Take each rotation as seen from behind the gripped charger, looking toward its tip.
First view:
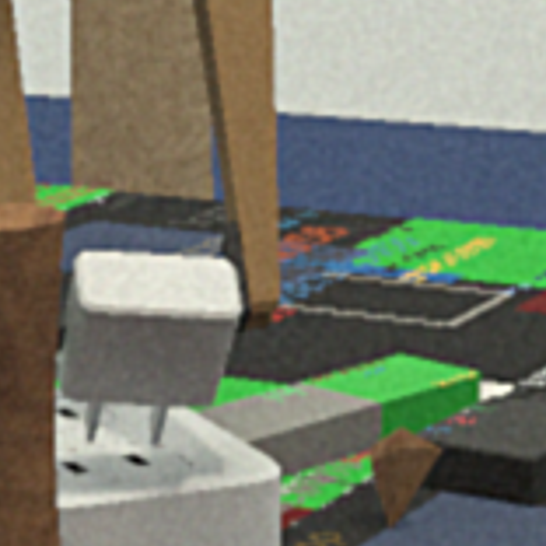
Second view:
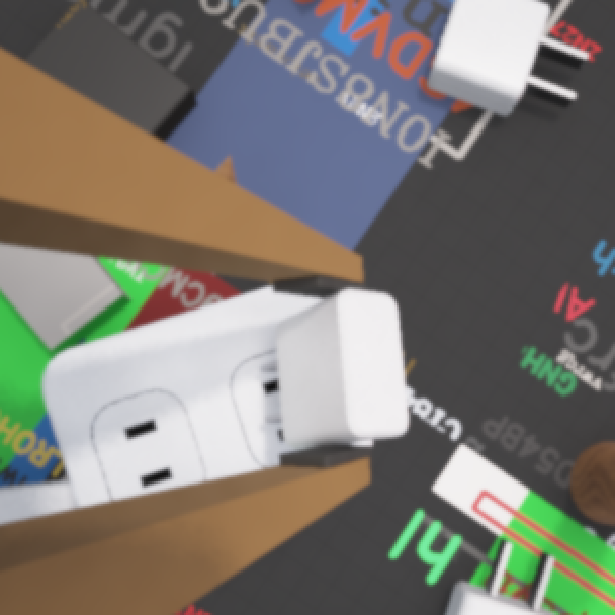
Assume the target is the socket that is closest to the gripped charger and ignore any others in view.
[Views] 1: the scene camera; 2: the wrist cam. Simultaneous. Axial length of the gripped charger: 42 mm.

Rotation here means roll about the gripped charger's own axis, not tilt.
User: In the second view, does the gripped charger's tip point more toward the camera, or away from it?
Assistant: away
